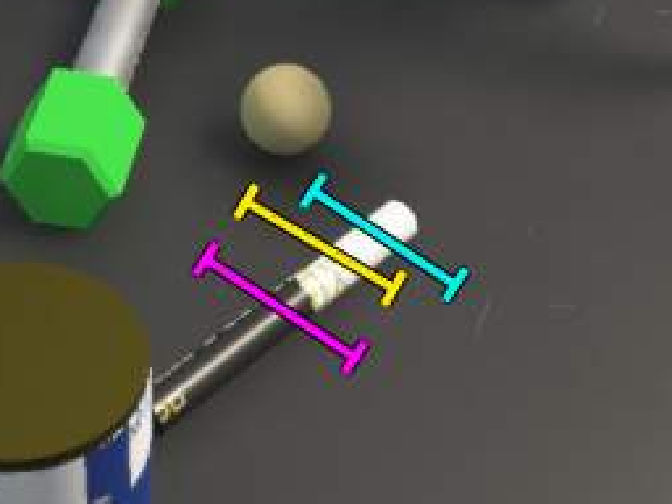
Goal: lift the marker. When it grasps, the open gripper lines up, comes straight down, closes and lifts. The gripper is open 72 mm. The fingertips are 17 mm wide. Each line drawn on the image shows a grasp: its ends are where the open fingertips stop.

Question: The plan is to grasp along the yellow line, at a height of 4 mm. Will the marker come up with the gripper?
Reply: Yes.
